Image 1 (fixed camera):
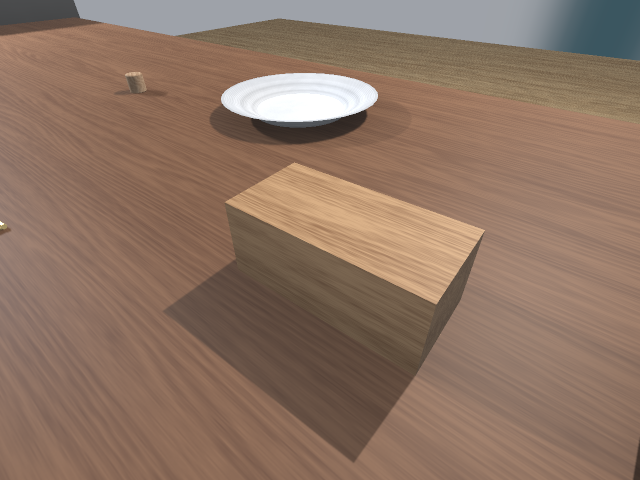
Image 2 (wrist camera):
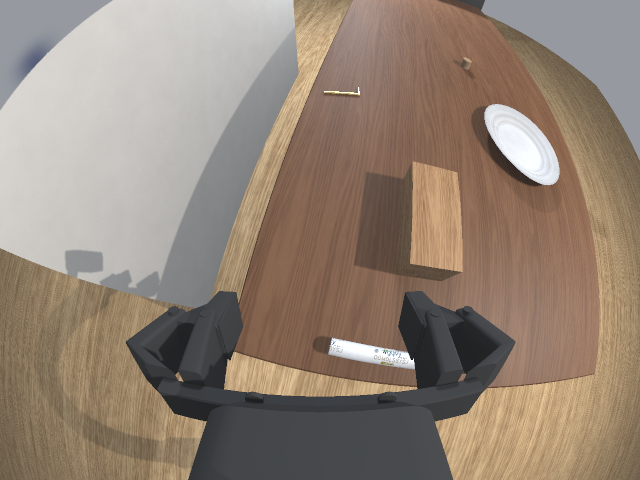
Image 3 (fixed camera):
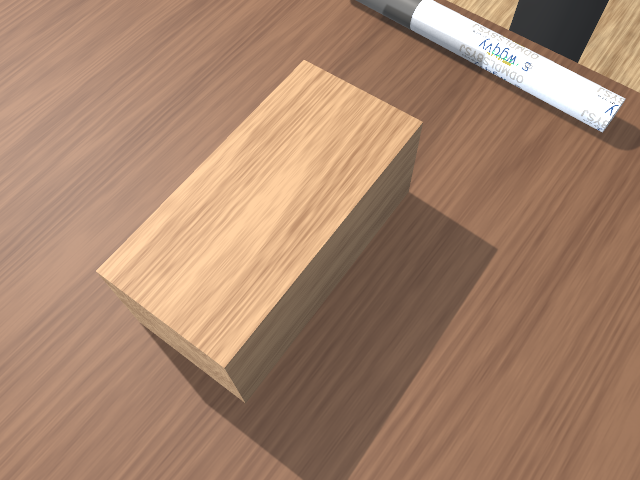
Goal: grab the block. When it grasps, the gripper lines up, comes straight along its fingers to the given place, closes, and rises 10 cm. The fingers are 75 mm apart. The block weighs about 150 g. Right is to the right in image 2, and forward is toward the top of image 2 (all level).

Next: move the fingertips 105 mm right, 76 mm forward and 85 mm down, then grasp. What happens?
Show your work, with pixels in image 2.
Open fingertips: [397, 227] and [467, 228]
Their height above the table: 40 mm
Way in: clear.
The fingers overlap it by 15 mm from their tips.
Width at the pads: 55 mm
Once gripped, the pads press on it about 15° from head-on.
Weight: about 150 g
Center of mass: [429, 221]
The pads can hold that.
Answer: It's held firmly, and lifts cleanly.
